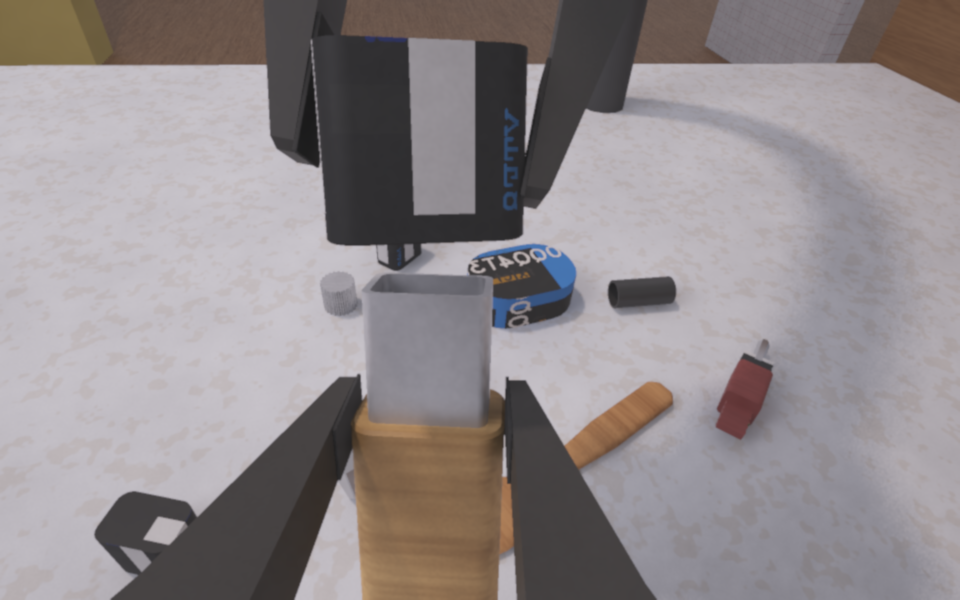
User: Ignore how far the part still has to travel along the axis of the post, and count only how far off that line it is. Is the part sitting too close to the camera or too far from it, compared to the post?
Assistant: Too close

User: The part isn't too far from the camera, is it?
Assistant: No, it isn't.

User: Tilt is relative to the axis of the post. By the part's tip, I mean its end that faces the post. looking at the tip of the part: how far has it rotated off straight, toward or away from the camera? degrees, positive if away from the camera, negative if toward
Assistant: -2°

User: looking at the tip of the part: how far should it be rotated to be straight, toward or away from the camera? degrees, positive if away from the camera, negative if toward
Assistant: +2°

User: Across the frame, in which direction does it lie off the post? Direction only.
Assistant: left
